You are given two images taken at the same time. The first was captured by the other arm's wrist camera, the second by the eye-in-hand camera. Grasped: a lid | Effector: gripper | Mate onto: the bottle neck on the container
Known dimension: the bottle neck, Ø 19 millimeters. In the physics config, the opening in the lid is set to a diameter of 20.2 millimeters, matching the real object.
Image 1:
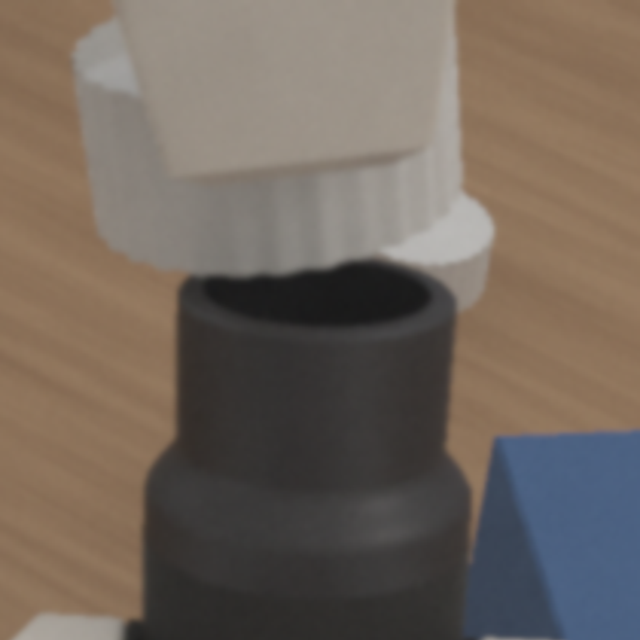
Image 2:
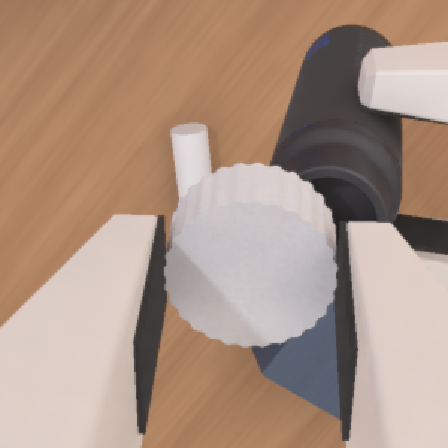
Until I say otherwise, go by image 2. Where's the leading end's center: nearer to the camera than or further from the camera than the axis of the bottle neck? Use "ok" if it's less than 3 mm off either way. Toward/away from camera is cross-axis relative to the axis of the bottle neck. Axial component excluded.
Further
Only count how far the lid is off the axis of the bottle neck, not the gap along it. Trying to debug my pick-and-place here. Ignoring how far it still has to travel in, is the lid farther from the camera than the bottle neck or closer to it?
Farther
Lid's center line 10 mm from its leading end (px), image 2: (250, 271)
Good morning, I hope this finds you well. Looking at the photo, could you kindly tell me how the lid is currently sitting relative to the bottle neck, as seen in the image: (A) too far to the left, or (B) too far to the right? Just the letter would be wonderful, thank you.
A
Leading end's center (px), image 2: (252, 236)
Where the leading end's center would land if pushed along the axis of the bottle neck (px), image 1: (276, 241)
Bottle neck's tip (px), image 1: (317, 291)
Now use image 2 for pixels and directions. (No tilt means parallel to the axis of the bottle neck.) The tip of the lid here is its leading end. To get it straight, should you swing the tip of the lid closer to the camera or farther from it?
farther
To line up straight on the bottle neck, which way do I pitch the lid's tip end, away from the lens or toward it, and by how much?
Away from the lens, 7°
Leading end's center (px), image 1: (278, 201)
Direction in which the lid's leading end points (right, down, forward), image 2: [0.03, -0.58, 0.82]
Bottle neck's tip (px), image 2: (328, 223)
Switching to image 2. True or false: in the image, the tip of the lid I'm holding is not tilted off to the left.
False
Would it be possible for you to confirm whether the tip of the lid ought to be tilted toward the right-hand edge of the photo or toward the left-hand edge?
It ought to be tilted toward the right-hand edge.
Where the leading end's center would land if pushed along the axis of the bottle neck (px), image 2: (254, 229)
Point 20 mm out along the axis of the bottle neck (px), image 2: (320, 276)
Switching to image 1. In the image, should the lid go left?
No
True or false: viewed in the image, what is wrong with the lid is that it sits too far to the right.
False
